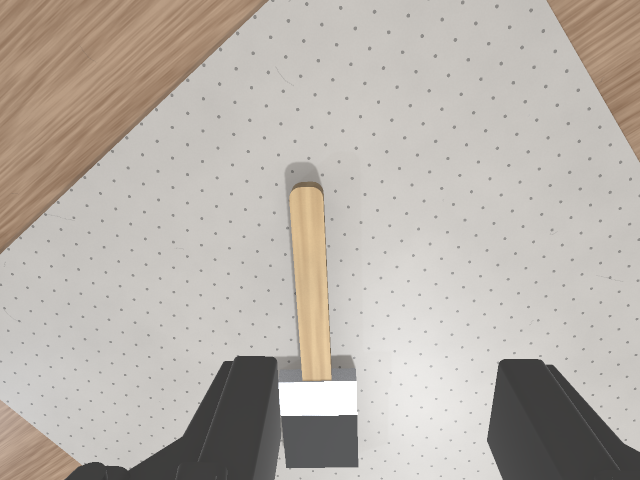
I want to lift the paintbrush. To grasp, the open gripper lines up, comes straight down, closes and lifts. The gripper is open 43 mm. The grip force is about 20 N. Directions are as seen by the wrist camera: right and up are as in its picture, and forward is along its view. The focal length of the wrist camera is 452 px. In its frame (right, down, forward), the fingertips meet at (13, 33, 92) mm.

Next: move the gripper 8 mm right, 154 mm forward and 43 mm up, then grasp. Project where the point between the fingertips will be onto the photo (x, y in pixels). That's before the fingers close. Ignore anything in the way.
(358, 220)

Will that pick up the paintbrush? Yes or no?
No

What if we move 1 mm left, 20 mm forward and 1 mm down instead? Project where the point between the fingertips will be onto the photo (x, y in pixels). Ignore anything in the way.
(367, 378)

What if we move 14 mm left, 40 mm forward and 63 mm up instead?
(317, 135)

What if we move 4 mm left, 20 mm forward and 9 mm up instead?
(355, 334)
